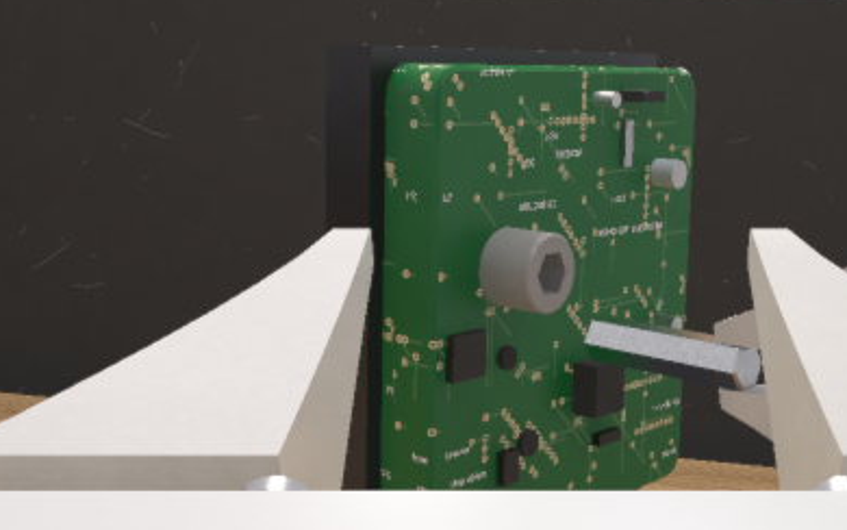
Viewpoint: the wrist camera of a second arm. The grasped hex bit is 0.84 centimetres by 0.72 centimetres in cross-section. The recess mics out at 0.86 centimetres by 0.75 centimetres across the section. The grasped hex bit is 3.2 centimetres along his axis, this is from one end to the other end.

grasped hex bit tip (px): [597, 337]
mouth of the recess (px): [552, 273]
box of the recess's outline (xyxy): [538, 252, 565, 295]
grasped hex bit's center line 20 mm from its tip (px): [689, 355]
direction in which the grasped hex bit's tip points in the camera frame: [-0.74, -0.12, 0.66]
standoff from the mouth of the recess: 11.7 mm
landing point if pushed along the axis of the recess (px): [544, 327]

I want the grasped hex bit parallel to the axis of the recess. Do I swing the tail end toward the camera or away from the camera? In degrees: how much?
5 degrees away

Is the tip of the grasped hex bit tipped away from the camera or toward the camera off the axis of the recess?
away

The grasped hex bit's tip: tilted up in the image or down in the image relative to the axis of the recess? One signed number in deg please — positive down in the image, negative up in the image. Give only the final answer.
-1
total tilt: 5 degrees
